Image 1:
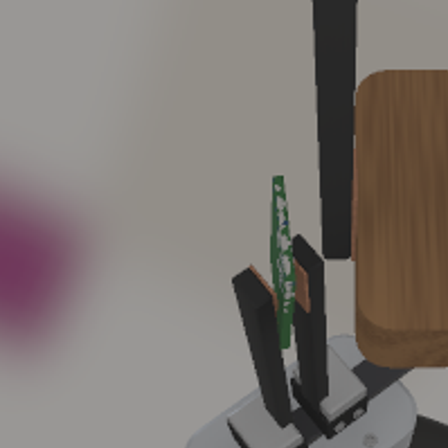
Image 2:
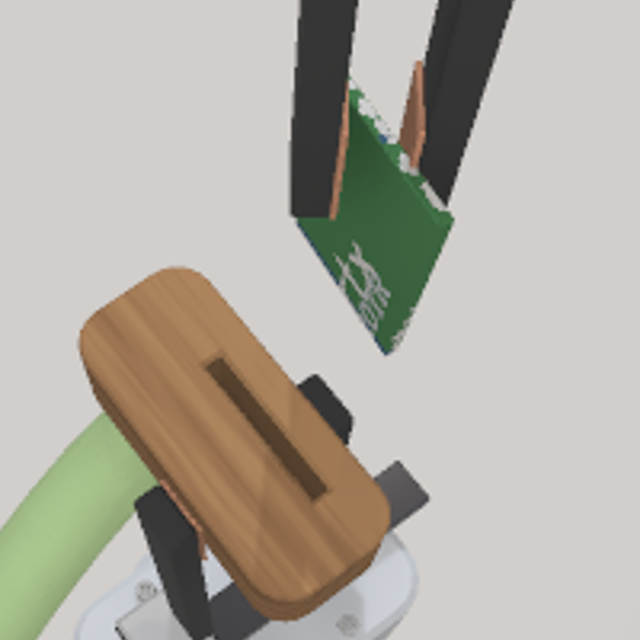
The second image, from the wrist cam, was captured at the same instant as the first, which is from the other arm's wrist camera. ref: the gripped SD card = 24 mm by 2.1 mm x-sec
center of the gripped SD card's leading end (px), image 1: (284, 227)
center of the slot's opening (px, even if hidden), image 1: (392, 257)
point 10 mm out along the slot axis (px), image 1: (389, 283)
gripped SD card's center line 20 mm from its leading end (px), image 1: (281, 277)
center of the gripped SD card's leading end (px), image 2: (345, 286)
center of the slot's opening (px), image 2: (265, 425)
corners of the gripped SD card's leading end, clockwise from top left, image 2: (295, 224), (307, 218), (397, 350), (384, 357)
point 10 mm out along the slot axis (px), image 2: (266, 399)
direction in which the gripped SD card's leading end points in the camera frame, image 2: [-0.06, 0.38, 0.92]
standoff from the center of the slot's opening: 3.7 mm
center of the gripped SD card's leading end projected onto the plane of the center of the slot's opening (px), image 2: (343, 298)
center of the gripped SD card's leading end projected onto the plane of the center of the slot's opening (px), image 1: (282, 216)
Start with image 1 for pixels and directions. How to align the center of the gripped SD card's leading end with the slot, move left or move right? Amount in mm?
20.7 mm right
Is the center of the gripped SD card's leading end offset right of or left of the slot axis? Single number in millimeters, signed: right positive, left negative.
-20.7
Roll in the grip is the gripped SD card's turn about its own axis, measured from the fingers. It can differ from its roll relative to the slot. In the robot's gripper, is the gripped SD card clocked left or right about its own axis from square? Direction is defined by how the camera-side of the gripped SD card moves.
left
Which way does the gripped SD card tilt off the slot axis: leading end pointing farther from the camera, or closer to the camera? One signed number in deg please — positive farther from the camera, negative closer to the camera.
0
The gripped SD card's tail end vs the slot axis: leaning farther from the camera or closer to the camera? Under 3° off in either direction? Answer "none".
none
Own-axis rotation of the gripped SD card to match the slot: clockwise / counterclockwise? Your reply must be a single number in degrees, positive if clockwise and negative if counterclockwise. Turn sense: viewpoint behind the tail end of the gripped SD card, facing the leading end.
-7
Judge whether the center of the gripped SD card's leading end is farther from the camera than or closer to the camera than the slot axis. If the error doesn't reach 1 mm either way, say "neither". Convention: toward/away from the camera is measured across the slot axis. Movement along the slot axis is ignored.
farther
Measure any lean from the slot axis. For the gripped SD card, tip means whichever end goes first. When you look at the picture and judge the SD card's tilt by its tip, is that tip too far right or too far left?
The tip is too far right.
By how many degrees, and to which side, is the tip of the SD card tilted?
6° to the right
